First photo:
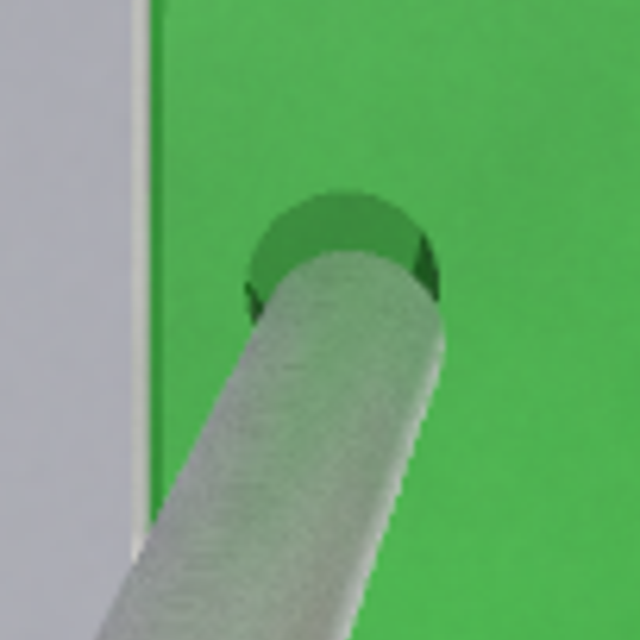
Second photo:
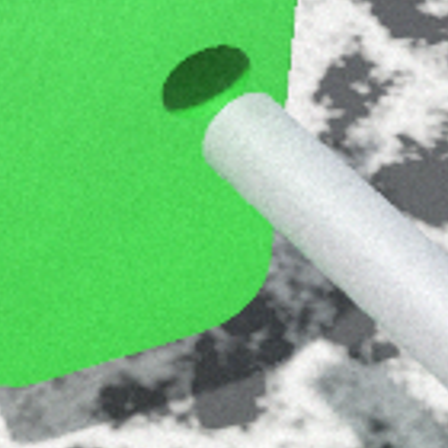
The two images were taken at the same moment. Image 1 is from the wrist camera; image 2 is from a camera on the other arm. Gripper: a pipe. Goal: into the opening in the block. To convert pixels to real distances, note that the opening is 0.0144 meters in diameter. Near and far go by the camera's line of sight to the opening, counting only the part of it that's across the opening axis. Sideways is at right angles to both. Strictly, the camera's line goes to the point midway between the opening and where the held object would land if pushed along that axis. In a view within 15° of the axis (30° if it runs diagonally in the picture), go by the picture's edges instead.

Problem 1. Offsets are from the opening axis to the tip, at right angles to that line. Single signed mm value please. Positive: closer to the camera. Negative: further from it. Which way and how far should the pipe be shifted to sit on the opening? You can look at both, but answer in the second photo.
-1.0

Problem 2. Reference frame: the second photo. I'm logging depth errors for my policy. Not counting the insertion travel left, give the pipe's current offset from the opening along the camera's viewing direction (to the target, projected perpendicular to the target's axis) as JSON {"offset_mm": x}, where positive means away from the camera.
{"offset_mm": -1.0}

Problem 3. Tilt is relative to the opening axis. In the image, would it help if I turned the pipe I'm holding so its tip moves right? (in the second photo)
Yes

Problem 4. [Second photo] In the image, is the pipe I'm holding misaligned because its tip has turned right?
No
